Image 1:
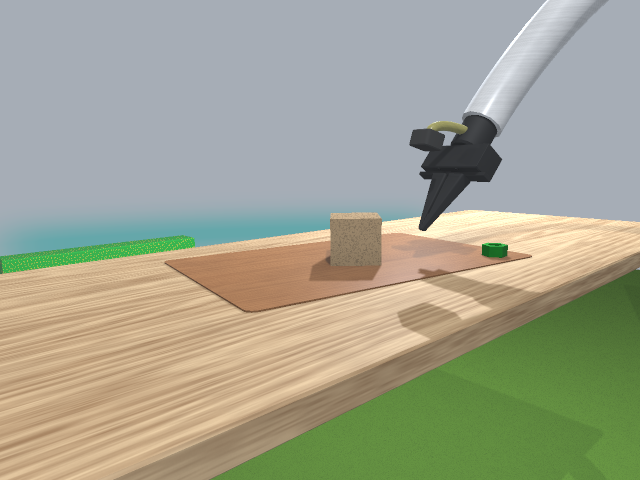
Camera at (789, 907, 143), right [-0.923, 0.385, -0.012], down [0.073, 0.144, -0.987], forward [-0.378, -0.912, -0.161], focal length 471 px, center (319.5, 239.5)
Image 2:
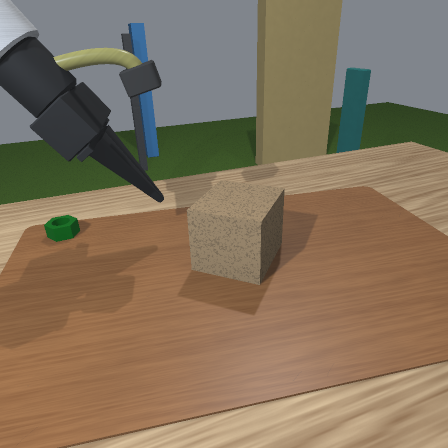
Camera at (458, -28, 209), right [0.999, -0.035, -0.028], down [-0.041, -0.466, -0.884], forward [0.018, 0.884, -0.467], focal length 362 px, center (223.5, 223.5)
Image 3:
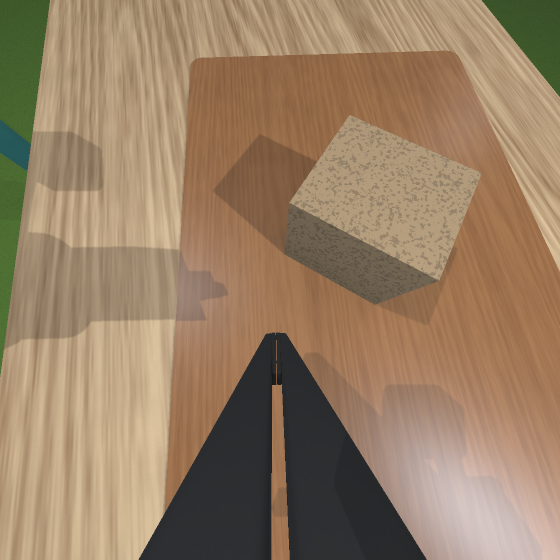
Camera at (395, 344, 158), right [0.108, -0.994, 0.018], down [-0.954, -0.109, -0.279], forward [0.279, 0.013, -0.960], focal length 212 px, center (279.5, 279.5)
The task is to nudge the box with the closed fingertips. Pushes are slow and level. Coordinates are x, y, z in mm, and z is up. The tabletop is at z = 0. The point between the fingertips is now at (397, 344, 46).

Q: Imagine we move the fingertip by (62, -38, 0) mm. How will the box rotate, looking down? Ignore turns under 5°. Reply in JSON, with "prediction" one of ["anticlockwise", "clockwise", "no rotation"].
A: {"prediction": "no rotation"}
